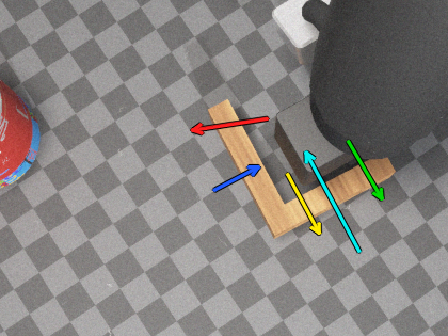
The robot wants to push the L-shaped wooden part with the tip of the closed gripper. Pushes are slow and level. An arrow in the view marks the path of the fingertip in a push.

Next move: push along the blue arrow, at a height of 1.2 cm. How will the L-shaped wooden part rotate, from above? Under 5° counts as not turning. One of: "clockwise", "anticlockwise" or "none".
clockwise
